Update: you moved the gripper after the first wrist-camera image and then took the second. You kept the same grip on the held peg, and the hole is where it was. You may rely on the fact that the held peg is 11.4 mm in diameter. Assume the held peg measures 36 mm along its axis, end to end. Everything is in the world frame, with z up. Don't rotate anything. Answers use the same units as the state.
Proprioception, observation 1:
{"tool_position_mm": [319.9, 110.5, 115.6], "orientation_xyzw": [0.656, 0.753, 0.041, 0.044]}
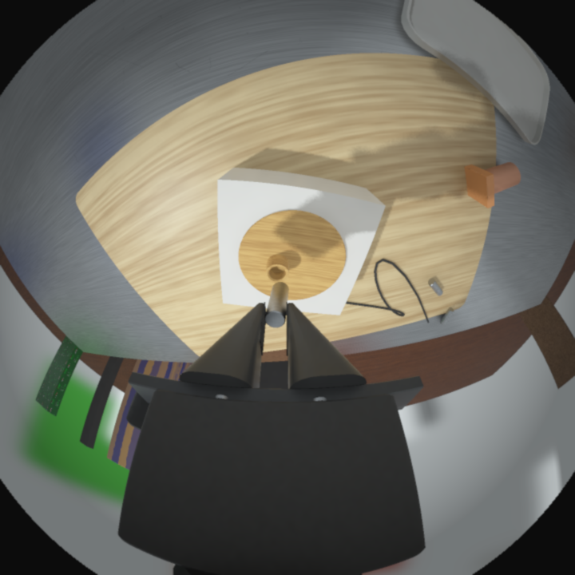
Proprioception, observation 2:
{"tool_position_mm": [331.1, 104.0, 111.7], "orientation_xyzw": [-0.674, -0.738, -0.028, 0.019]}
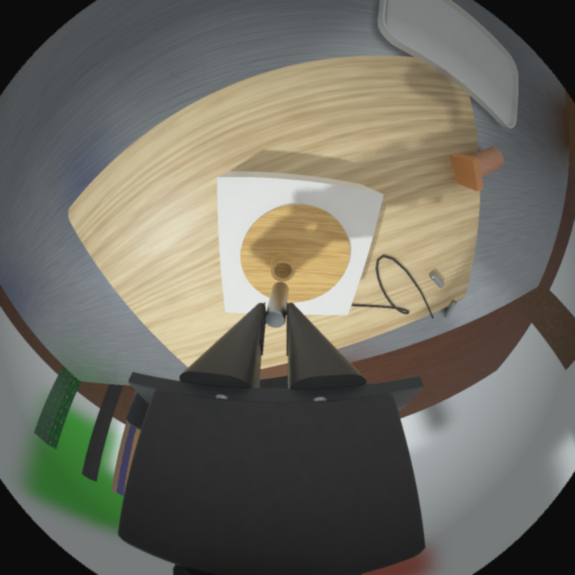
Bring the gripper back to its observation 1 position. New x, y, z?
[319.9, 110.5, 115.6]
